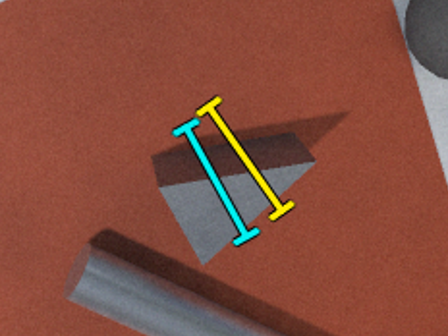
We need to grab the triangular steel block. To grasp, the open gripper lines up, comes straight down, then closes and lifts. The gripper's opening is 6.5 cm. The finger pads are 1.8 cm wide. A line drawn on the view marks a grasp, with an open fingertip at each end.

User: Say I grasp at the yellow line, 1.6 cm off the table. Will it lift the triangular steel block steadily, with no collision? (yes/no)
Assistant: yes
